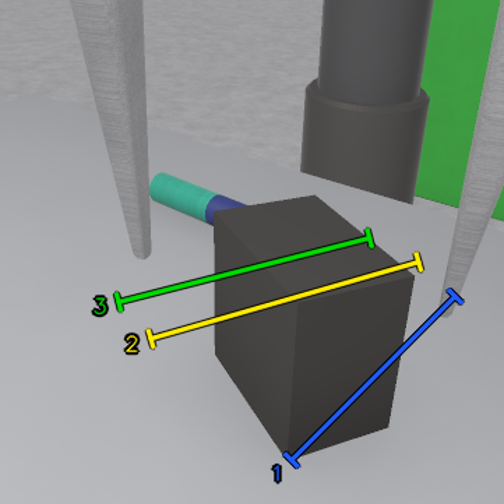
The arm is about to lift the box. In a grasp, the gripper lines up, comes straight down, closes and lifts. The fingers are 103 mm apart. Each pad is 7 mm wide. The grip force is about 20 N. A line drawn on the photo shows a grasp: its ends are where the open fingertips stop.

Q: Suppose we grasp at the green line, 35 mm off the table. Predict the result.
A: It's held firmly, and lifts cleanly.
